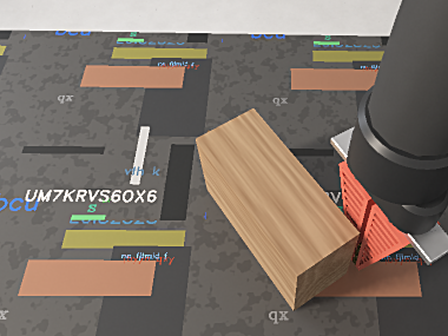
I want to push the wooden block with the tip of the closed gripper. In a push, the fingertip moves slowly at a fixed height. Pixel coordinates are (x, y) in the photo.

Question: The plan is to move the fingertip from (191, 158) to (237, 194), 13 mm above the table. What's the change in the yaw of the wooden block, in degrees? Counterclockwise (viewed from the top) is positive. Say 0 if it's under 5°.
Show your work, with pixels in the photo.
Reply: In the photo, it goes mostly right.
The center of mass is at (273, 208). Projected to the push's height, it's at (273, 222).
The push's line passes through the center of mass.
Pushing right, through the center of mass, slides it with almost no turn.
Answer: 0
